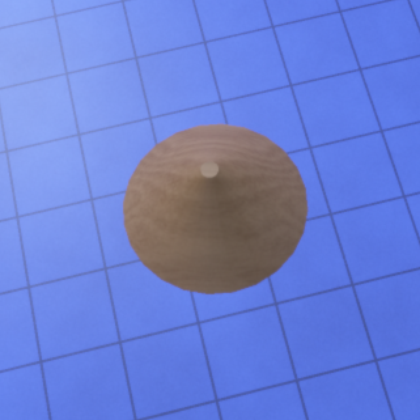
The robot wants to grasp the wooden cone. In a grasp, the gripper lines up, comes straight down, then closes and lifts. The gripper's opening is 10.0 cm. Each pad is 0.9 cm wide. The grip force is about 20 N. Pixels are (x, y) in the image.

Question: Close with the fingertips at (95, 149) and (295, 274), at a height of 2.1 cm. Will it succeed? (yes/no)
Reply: no
